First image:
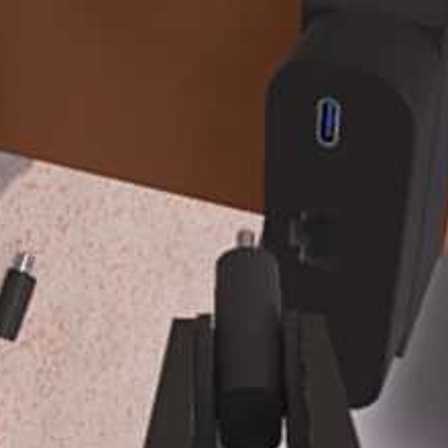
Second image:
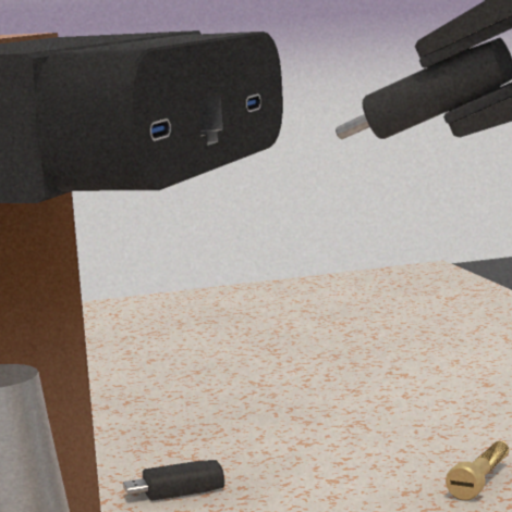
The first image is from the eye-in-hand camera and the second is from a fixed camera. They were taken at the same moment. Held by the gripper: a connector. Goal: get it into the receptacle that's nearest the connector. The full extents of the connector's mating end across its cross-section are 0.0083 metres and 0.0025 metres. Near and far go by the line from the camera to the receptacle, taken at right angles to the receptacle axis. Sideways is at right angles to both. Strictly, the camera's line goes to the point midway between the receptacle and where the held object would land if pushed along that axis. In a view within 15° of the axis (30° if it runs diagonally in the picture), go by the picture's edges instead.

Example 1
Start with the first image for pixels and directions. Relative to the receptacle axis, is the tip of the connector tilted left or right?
left

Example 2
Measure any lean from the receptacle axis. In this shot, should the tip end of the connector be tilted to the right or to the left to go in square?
It should be tilted to the right.

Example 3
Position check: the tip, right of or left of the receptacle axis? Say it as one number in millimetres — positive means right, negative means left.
-1.0

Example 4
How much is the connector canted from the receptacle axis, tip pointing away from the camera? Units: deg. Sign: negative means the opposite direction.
+10

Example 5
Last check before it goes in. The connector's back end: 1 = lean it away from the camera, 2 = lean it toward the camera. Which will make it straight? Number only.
1

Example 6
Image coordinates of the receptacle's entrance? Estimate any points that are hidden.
[328, 122]

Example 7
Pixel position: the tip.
[245, 251]

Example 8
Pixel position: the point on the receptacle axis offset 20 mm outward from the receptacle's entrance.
[289, 190]

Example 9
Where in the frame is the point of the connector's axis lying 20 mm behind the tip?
[248, 353]

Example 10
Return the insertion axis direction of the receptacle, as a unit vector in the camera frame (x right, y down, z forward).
[0.34, -0.56, 0.75]

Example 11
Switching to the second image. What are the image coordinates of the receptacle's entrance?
[160, 129]

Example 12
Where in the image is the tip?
[343, 131]

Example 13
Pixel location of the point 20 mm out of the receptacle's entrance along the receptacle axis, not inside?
[261, 127]

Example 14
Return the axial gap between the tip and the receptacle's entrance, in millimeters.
35.7 mm

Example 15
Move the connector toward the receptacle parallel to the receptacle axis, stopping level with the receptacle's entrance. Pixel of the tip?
[160, 135]

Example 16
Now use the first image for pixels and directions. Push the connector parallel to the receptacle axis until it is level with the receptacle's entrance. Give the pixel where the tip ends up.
[322, 119]
